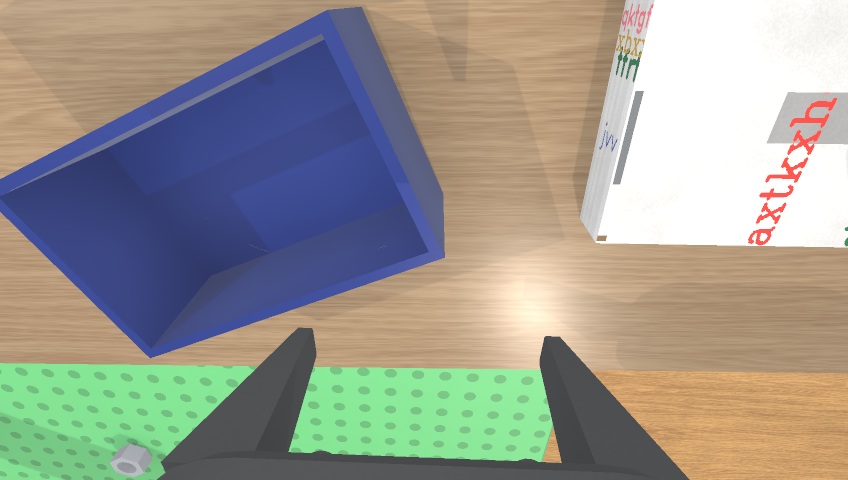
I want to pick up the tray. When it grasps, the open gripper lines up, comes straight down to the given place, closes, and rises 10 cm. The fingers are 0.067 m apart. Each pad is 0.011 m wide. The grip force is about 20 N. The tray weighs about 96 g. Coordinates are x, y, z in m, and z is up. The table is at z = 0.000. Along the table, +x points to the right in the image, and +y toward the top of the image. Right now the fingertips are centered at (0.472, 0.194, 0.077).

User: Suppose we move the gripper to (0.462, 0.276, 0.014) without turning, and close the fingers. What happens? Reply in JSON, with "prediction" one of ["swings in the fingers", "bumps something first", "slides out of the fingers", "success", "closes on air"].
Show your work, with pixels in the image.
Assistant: Open fingertips: (303, 20) and (505, 25)
Their height above the table: 0.014 m
Way in: a finger hits the tray at (262, 43).
Answer: {"prediction": "bumps something first"}

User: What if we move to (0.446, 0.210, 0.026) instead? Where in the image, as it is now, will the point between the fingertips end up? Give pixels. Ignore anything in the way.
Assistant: (363, 217)

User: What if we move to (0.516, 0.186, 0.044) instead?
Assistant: (549, 299)

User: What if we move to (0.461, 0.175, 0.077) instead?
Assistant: (393, 387)
